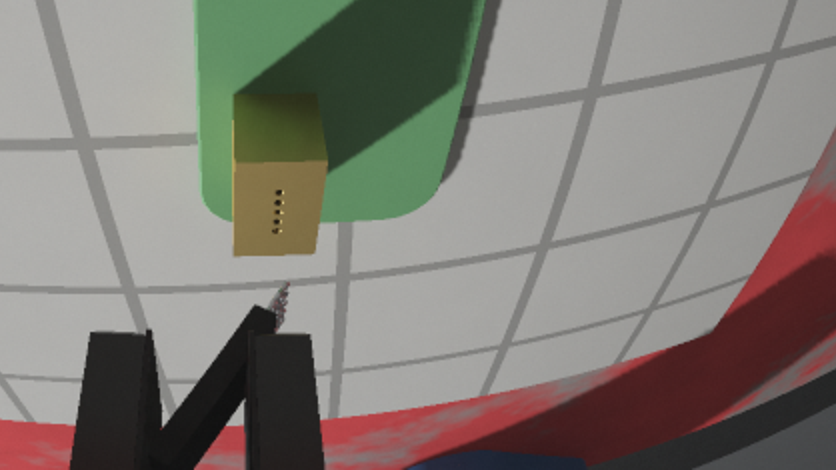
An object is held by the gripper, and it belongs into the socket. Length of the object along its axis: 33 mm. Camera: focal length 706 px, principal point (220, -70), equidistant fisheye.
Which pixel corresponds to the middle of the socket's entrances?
(277, 212)

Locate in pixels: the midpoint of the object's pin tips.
(284, 301)

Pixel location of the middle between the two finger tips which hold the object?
(201, 374)

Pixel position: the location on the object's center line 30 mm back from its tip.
(172, 458)

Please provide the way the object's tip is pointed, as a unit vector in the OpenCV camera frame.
[0.53, -0.41, 0.75]

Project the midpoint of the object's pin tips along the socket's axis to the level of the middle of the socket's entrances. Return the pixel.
(277, 212)

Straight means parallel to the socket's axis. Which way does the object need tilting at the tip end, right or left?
Left

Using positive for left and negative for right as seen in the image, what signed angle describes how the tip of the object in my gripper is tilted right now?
-32°

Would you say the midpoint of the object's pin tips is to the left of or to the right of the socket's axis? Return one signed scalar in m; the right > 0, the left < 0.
0.0000

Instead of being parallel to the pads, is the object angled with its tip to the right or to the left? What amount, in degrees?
right, 32°

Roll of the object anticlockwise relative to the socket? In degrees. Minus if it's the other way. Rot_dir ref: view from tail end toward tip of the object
0

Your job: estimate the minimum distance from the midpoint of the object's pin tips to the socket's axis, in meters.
0.0000 m
